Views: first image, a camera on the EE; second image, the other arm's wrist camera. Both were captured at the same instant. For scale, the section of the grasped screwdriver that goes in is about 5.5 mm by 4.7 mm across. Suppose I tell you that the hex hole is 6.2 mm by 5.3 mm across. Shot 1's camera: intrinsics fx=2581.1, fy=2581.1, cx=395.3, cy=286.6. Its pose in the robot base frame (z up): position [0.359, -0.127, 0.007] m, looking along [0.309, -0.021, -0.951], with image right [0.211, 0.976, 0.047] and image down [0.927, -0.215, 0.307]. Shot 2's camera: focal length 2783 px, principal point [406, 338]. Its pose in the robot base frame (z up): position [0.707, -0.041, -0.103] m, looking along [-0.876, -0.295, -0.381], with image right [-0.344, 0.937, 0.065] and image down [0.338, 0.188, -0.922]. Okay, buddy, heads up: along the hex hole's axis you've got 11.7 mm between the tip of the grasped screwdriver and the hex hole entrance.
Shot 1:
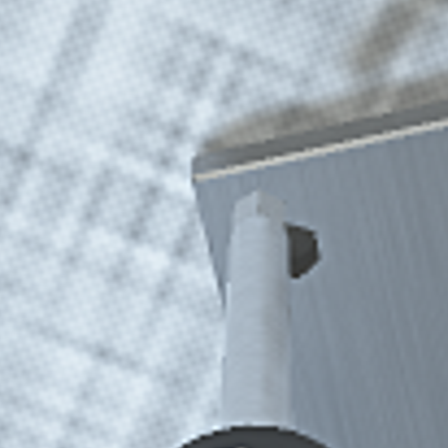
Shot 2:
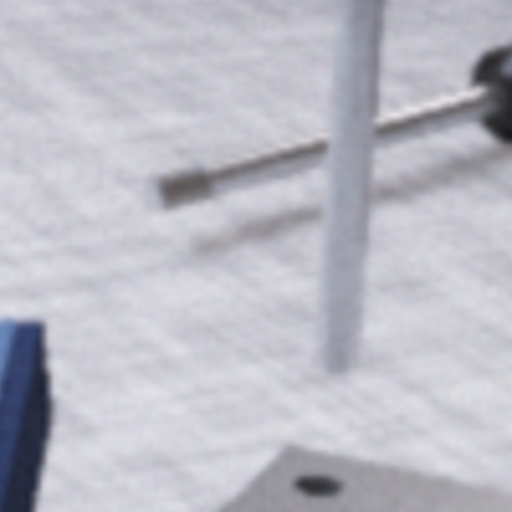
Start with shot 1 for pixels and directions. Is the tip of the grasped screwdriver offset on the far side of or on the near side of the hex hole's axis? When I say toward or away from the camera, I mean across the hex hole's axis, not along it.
near side
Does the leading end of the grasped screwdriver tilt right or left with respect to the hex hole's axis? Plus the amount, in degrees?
0°
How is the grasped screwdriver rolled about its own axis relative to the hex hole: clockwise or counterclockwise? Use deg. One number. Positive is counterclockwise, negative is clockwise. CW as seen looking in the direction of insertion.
-10
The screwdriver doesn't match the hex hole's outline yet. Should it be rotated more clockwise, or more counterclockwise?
It should be rotated more counterclockwise.
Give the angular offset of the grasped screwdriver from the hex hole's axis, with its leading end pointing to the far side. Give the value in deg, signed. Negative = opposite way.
1
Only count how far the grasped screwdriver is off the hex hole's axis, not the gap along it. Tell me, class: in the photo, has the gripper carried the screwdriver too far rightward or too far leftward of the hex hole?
It has carried it too far leftward.
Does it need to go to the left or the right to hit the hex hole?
right
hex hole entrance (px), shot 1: [291, 250]
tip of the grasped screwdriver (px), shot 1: [259, 215]
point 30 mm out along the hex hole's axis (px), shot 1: [294, 348]
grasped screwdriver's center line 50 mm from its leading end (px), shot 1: [256, 387]
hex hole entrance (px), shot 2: [318, 485]
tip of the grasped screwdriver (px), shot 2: [336, 367]
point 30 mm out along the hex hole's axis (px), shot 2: [332, 243]
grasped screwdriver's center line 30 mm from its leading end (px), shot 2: [352, 122]
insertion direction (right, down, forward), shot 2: [-0.06, 0.92, 0.38]
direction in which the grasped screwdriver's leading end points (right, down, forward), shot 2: [-0.07, 0.93, 0.37]
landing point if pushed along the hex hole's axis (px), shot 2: [330, 458]
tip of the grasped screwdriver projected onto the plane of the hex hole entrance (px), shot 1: [260, 182]
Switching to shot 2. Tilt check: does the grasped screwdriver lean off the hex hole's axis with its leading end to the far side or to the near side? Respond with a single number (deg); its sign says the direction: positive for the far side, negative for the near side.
-1
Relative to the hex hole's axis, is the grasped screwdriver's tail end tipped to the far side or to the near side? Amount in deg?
far side, 1°
